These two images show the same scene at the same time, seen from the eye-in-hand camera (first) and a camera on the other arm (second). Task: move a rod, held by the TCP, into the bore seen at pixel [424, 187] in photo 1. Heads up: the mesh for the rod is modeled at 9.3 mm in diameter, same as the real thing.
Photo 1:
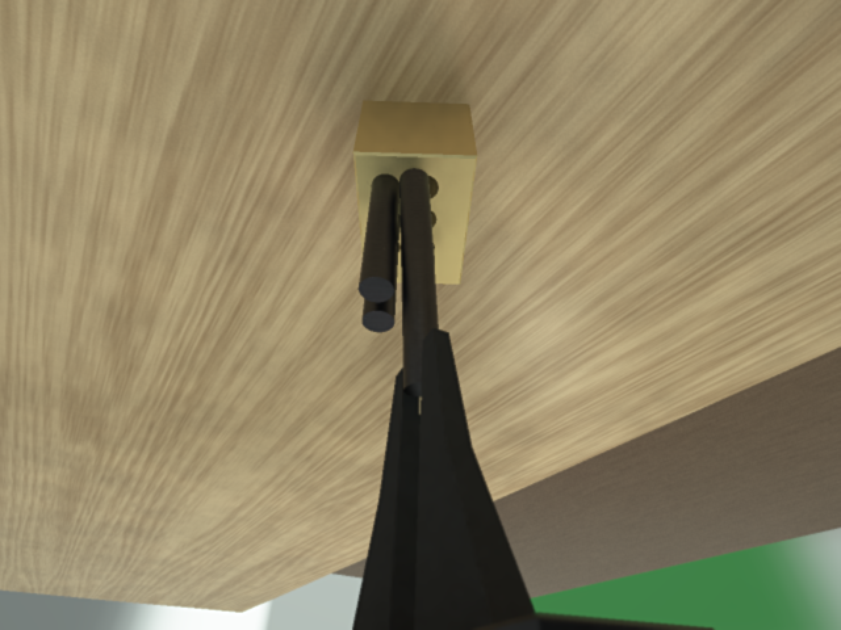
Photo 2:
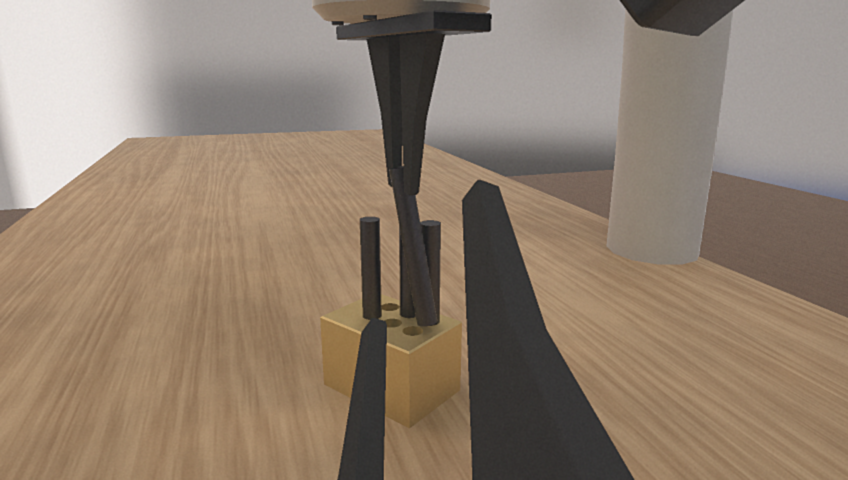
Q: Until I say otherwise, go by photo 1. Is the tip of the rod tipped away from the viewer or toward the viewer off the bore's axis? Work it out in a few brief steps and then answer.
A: Tip at (414, 180)
50 mm back along its center line: (420, 315)
If it were straight, that would be at (411, 292)
The difference has a component of 24.8 px away from the viewer
At about 2.73 px/mm, that's 24.8 / 2.73 = 9.1 mm
Its rear end leans asin(9.1 / 50) = 10° that way, so its tip points toward the viewer
Answer: toward
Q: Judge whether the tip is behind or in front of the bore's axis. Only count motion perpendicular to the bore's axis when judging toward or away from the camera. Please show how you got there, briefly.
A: Photo 1: tip at (414, 180), bore at (424, 187)
Photo 2: tip at (427, 322), bore at (412, 330)
Let g be the gap along the axis, d the offset away from photo 1's camera, and s the offset to the right in photo 1
s ≈ -3.3 mm
In photo 1 it looks -2.4 mm out along the axis: 0.54 g + 0.84 d + 0.02 s = -2.4
In photo 2 it looks 3.8 mm out along the axis: 0.89 g + 0.28 d - 0.35 s = 3.8
Solving: g = 4.8 mm, d = -5.9 mm
Answer: in front
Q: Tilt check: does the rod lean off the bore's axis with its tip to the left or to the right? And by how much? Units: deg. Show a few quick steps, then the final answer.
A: Tip at (414, 180)
50 mm back along its center line: (420, 315)
If it were straight, that would be at (411, 292)
The difference has a component of 8.2 px to the right
At about 3.97 px/mm, that's 8.2 / 3.97 = 2.1 mm
Its rear end leans asin(2.1 / 50) = 2° that way, so its tip points to the left
Answer: left, 2 degrees
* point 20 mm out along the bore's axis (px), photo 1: (424, 224)
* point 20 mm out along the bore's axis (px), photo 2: (412, 290)
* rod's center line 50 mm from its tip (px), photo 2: (408, 214)
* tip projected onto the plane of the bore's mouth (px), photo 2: (427, 331)
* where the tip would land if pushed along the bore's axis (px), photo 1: (414, 171)
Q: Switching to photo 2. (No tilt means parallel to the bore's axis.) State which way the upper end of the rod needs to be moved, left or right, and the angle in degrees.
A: Right, 10 degrees
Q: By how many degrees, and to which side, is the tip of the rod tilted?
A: 10° to the right
